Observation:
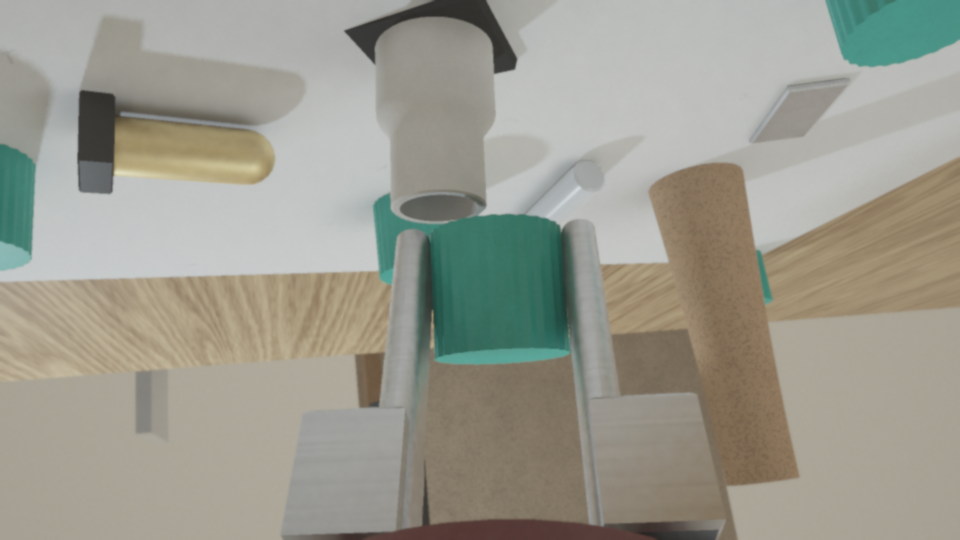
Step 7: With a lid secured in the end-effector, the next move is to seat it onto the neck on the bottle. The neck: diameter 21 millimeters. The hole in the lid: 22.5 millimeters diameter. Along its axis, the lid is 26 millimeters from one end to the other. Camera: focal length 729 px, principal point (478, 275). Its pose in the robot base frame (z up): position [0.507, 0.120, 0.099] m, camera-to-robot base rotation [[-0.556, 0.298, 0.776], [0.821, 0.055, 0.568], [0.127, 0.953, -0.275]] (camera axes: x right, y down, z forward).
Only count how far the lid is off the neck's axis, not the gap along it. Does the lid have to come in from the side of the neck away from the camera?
No
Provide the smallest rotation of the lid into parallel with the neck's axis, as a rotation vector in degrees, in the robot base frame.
[1, -1, 0]
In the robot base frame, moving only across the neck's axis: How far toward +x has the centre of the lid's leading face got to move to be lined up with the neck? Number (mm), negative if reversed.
8.5
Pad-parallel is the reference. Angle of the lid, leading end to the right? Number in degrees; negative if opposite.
0
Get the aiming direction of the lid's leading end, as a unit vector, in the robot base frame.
[-0.10, 0.03, -0.99]
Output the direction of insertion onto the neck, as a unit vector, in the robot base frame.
[-0.07, 0.05, -1.00]
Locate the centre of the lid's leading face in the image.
(495, 233)
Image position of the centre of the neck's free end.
(439, 208)
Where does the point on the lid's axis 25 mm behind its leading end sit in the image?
(502, 350)
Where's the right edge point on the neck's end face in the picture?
(484, 206)
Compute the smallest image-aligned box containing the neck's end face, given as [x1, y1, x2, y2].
[392, 192, 484, 223]
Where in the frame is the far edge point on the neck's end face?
(441, 223)
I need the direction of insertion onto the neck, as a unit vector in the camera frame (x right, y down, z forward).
[-0.04, -0.97, 0.25]
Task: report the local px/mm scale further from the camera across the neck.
1.6
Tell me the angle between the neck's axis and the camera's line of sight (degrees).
70°
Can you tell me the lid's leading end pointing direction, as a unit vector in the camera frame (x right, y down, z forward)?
[-0.05, -0.98, 0.22]
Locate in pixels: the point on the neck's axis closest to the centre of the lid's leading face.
(439, 238)
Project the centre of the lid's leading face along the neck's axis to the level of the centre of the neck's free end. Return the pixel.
(494, 203)
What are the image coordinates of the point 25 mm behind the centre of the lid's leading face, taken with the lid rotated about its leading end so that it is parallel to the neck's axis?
(501, 349)
